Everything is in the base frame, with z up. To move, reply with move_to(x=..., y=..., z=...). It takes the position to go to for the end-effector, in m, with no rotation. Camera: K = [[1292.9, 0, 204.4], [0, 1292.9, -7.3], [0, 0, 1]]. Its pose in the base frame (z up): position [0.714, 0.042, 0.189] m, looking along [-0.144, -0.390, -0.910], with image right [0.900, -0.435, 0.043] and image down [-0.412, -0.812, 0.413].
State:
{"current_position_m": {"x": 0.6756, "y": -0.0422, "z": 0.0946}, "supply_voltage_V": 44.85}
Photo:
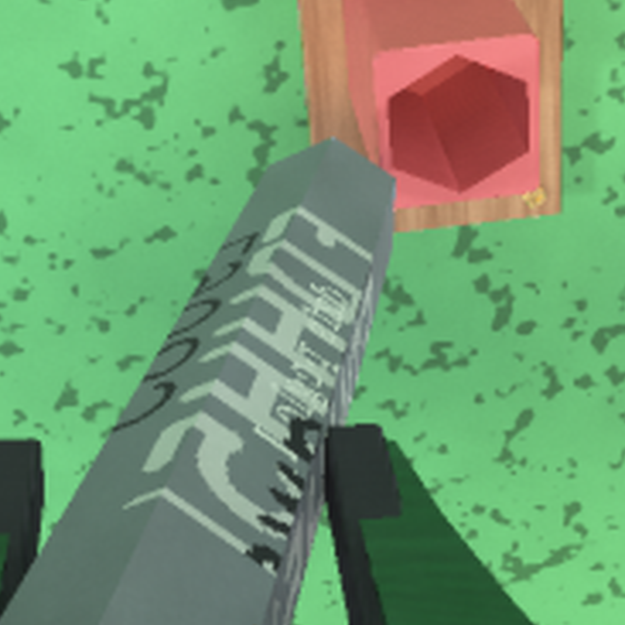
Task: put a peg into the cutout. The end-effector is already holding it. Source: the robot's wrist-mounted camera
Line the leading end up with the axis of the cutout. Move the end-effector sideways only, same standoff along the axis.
move_to(x=0.6968, y=-0.0465, z=0.0946)
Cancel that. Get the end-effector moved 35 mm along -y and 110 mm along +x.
move_to(x=0.7856, y=-0.0772, z=0.0946)
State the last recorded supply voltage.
44.85 V
